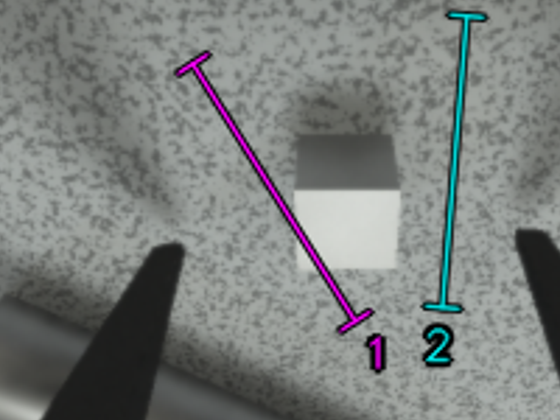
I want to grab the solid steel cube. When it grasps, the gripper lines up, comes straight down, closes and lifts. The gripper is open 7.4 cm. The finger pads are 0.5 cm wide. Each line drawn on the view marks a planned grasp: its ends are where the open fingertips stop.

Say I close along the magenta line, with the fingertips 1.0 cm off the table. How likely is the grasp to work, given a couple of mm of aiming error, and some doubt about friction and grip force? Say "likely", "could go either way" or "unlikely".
unlikely
